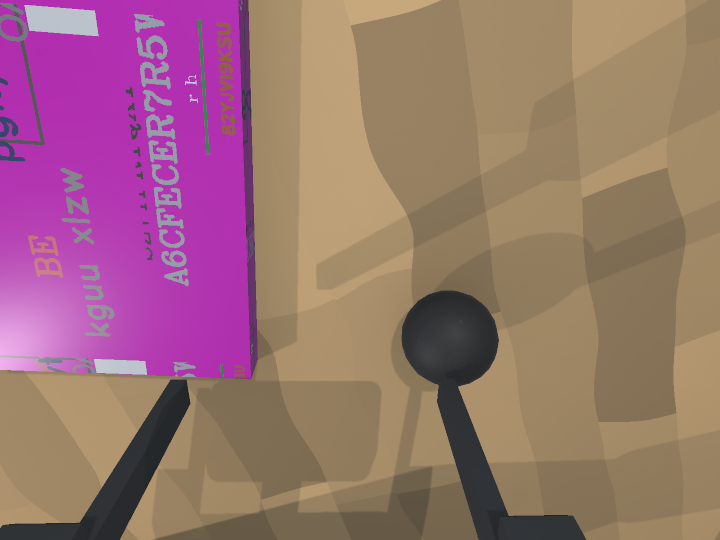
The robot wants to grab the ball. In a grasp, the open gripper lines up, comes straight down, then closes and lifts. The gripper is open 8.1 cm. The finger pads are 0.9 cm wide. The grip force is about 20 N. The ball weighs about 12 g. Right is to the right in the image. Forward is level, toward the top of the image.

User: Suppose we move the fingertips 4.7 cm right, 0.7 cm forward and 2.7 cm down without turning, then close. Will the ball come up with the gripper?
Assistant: Yes
